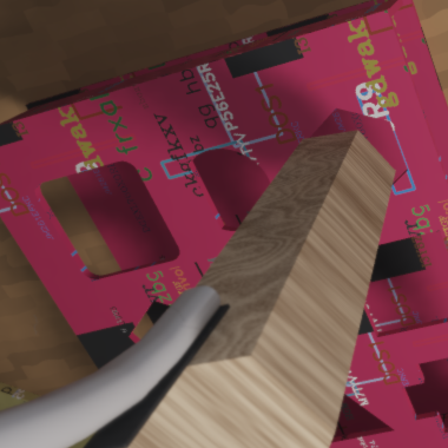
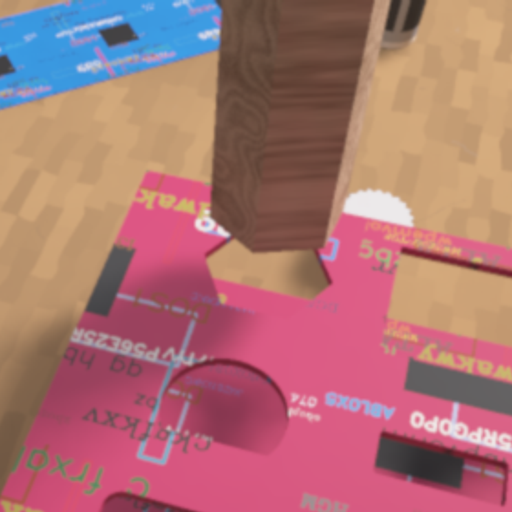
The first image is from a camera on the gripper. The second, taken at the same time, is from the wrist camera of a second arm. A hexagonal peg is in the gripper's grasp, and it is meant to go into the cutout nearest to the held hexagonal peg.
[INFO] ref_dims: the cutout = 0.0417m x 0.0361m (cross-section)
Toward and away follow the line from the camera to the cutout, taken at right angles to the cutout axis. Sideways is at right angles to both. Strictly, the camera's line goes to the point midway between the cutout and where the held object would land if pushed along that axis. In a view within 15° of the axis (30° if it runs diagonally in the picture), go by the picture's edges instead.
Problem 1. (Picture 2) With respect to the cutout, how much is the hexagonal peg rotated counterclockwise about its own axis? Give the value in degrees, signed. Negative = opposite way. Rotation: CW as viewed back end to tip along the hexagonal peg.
22
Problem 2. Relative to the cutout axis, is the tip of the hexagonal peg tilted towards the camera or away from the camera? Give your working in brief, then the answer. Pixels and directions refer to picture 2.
If it were straight, the hexagonal peg would be seen about 47° from end-on
It's seen about 54° from end-on
Its back end leans 54 - 47 = 7° away from the camera, so its tip points towards the camera
Final answer: Towards
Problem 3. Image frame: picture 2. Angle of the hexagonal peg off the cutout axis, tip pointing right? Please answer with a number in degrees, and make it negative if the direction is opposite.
2
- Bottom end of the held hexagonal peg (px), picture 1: [341, 179]
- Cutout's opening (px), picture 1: [355, 157]
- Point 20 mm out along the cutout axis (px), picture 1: [343, 177]
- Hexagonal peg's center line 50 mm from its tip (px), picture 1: [317, 234]
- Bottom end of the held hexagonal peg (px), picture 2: [276, 213]
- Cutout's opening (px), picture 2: [267, 268]
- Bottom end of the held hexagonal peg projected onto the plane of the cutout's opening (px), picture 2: [266, 267]
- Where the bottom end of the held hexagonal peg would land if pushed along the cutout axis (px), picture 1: [355, 156]
